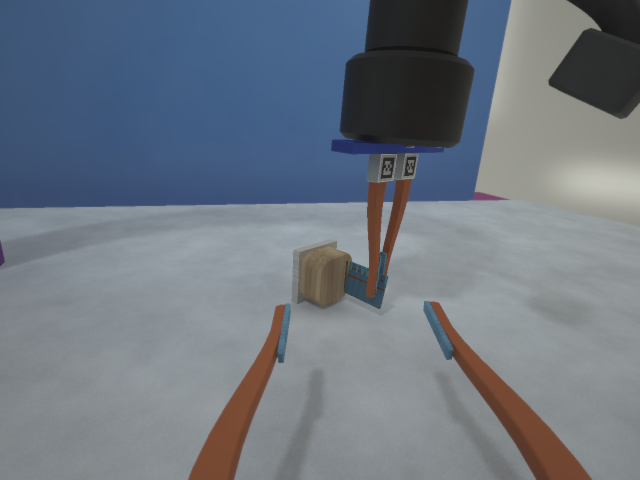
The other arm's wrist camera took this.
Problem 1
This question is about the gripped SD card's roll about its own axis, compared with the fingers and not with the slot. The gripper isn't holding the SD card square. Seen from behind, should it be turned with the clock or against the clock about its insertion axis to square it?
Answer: It should be turned against the clock.
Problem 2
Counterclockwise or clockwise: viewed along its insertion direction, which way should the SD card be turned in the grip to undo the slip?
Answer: It should be turned counterclockwise in the grip.
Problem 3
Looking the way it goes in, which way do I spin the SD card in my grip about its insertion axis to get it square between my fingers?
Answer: Counterclockwise
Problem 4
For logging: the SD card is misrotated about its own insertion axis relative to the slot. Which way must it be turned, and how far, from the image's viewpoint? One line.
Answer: counterclockwise 9.1 degrees
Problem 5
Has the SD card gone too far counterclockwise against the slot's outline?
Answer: No
